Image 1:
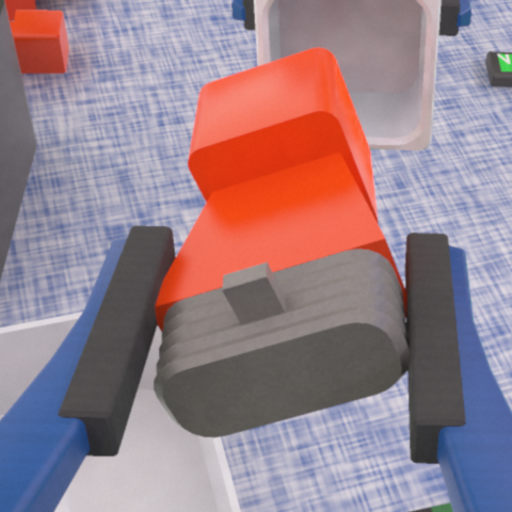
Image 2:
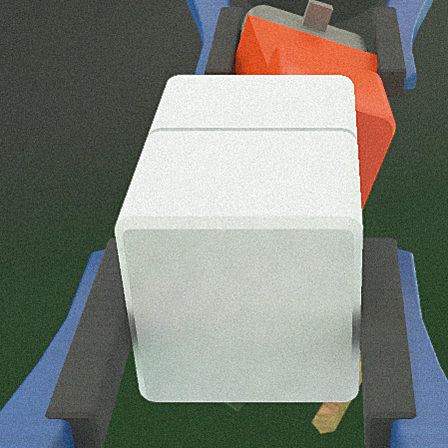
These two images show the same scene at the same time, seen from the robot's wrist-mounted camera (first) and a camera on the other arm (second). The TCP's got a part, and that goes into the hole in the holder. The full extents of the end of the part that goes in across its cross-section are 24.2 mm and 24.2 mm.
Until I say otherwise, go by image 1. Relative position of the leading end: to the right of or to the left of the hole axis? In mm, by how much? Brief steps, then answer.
Leading end at (287, 122), hole at (346, 71)
Gap along the axis ≈ 10.1 mm
Pushed straight in, it lands at (291, 96)
Its miss has a component of 51.8 px to the left
Scale that way ≈ 5.57 px/mm
Offset = 51.8 / 5.57 = 9.3 mm
So: left, 9.3 mm
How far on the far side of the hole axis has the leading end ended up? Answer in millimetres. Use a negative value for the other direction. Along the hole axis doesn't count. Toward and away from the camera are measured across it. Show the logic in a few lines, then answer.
Image 1: leading end at (287, 122), hole at (346, 71)
Image 2: leading end at (319, 158), hole at (263, 158)
Let g be the gap along the axis, d the offset away from image 1's camera, and s the offset to the right in image 1
s ≈ -9.3 mm
In image 1 it looks 9.6 mm out along the axis: 0.43 g + 0.9 d + 0.06 s = 9.6
In image 2 it looks 1.4 mm out along the axis: 0.47 g - 0.85 d - 0.24 s = 1.4
Solving: g = 10.0 mm, d = 6.5 mm
So: 6.5
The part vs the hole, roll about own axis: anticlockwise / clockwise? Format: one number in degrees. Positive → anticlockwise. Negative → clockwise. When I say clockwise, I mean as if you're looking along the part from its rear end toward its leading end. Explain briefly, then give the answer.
Across its leading end, its midline runs from (225, 142) to (349, 102)
Matched to the hole, that would run from (220, 123) to (353, 122)
So it's rolled about 19° anticlockwise
So: 19
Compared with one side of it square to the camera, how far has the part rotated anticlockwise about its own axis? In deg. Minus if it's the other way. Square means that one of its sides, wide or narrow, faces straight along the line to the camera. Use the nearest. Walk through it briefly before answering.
Across its leading end, its midline runs from (225, 142) to (349, 102)
Square to the camera, that would run from (220, 120) to (353, 125)
So it's rolled about 22° anticlockwise
So: 22
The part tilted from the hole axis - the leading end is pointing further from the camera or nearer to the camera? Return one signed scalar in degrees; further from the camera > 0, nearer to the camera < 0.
-1
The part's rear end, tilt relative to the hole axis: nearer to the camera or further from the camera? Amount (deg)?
further, 1 degree
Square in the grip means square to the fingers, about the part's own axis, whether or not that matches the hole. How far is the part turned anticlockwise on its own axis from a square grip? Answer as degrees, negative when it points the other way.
19
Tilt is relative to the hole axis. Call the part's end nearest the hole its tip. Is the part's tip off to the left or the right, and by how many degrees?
The left, 4°
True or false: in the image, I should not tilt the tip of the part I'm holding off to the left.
True
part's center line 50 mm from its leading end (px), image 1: (283, 307)
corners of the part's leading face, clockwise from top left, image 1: (198, 86), (327, 43), (370, 157), (251, 194)
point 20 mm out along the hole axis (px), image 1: (343, 124)
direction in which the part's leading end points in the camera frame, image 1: [-0.06, -0.63, 0.78]
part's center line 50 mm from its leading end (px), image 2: (306, 64)
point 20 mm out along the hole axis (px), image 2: (269, 111)
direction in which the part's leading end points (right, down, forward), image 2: [0.07, 0.55, -0.83]
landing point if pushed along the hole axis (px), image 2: (319, 184)
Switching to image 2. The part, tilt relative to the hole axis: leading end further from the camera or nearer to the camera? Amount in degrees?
nearer, 1 degree
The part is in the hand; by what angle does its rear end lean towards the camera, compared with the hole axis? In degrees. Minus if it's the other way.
-1
